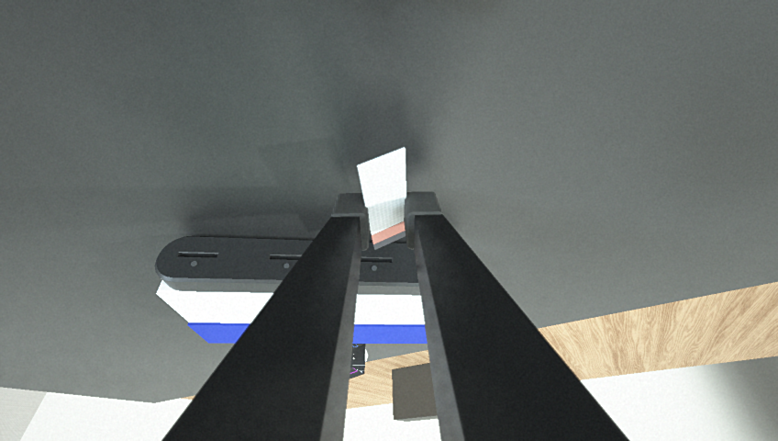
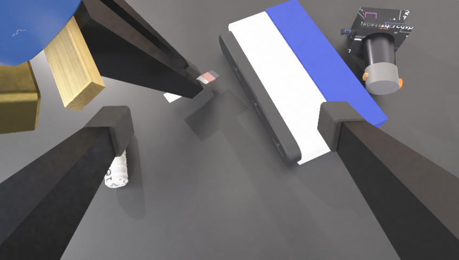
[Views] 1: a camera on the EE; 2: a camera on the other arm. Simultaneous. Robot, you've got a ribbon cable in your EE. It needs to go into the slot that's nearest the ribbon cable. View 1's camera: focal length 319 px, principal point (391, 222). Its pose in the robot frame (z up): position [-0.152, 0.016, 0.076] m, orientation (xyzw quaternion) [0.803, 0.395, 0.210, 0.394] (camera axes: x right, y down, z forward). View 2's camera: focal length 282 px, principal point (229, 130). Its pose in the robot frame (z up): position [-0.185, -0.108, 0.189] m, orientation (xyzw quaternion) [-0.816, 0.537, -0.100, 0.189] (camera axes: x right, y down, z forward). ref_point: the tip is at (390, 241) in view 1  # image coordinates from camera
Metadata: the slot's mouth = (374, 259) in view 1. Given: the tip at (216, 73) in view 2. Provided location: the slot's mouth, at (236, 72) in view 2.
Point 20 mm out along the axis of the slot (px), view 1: (377, 230)
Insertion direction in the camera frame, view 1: [-0.10, 0.60, 0.79]
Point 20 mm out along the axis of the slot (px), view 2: (212, 81)
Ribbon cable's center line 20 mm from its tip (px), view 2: (193, 84)
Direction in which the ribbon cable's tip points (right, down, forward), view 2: [0.84, -0.48, 0.24]
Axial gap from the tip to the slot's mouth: 14.9 mm
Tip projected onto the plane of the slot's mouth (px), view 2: (233, 66)
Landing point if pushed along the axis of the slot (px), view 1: (387, 262)
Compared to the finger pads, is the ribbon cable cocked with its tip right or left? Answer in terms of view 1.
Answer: Right
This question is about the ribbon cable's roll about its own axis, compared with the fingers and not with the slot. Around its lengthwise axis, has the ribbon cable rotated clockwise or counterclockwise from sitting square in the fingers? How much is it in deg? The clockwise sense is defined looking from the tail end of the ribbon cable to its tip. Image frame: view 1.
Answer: 24 degrees counterclockwise
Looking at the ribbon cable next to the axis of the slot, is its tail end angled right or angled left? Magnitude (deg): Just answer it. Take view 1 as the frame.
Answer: 8 degrees left
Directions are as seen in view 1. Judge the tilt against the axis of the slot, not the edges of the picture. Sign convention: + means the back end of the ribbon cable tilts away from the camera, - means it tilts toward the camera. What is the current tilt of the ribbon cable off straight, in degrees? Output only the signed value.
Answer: -4
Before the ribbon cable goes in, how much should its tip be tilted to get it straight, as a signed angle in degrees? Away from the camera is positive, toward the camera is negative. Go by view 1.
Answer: -4°
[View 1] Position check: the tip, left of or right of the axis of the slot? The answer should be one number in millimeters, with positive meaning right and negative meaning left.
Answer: 5.3
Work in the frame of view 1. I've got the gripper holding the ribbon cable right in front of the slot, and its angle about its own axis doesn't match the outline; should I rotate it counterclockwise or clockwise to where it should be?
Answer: Rotate it 24° clockwise.
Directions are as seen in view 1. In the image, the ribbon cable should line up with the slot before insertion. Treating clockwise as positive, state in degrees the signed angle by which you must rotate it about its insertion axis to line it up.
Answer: +24°
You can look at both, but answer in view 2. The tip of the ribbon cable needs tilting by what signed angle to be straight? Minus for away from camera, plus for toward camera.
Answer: +7°
